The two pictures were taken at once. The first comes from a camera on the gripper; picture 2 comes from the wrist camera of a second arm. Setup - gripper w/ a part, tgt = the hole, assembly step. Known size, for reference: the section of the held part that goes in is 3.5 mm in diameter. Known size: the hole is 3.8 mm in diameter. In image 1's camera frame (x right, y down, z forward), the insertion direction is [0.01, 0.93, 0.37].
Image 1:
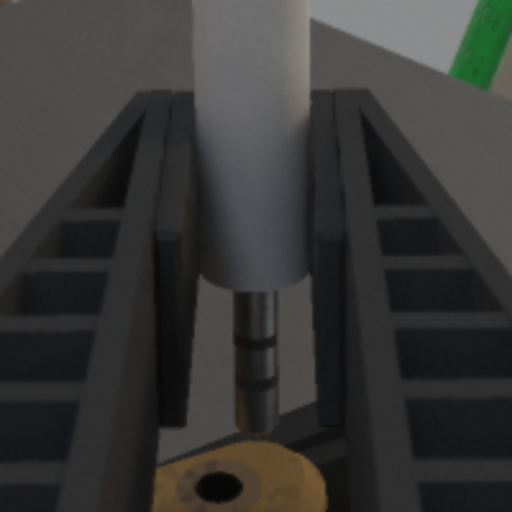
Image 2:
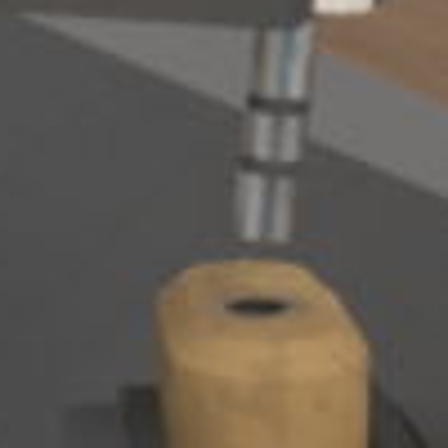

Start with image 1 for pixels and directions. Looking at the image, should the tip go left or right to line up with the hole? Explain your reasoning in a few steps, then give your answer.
Tip at [256, 427], hole at [218, 487]
Gap along the axis ≈ 4.8 mm
Pushed straight in, it lands at [257, 476]
Its miss has a component of 38.7 px right
Scale that way ≈ 12.5 px/mm
Offset = 38.7 / 12.5 = 3.1 mm
=> Left

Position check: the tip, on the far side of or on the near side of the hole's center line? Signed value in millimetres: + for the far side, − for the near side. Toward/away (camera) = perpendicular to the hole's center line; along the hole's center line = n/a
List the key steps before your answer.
Image 1: tip at [256, 427], hole at [218, 487]
Image 2: tip at [261, 241], hole at [257, 307]
Let g be the gap along the axis, d the offset away from image 1's camera, and s the offset to the right in image 1
s ≈ 3.1 mm
In image 1 it looks 4.5 mm out along the axis: 0.77 g + 0.64 d - 0.01 s = 4.5
In image 2 it looks 0.3 mm across the axis (right is positive): 0.95 d - 0.31 s = 0.3
Solving: g = 4.8 mm, d = 1.3 mm
=> 1.3

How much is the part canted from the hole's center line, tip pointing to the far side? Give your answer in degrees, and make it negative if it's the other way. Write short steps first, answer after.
If it were straight, the part would be seen about 52° from end-on
It's seen about 59° from end-on
Its back end leans 59 - 52 = 7° to the far side, so its tip points to the near side
=> -7
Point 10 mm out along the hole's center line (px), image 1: [216, 383]
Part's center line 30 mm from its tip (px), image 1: [252, 71]
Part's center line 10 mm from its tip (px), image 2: [282, 69]
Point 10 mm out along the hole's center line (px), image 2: [257, 141]
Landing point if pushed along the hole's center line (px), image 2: [261, 322]
